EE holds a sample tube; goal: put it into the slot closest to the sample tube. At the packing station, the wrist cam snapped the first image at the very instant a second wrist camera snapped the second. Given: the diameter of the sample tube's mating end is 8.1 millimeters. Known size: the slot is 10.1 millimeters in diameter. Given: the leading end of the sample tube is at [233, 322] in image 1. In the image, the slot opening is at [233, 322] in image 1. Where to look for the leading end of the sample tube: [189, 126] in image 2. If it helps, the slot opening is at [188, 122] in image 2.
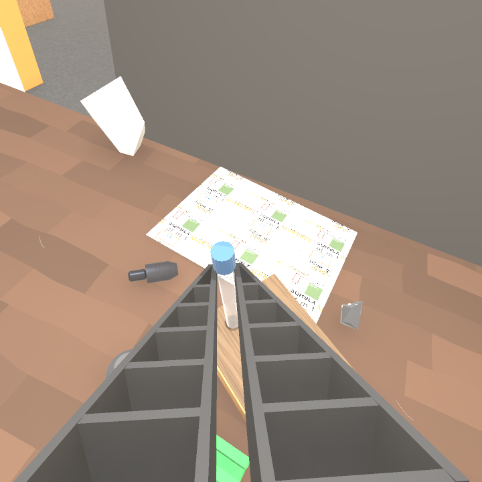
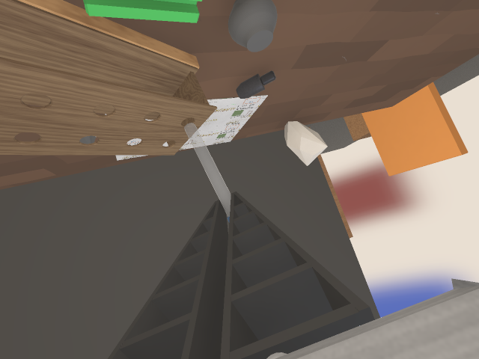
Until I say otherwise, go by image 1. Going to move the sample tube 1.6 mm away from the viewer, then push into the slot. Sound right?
No. Tilt the sample tube's rear end 2° to the right, pivoting on its leading end. Then make that move, and guide it straight in.
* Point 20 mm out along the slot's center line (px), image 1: [232, 309]
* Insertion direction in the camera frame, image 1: [-0.01, 0.57, 0.82]
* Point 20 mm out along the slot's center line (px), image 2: [198, 145]
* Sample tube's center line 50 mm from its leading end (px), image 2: [220, 187]
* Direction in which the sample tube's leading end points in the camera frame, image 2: [-0.46, -0.85, 0.25]
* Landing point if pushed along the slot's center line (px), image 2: [187, 121]
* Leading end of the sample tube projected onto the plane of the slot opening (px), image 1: [233, 324]

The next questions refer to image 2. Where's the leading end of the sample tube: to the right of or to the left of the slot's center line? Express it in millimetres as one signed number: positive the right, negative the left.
-0.3
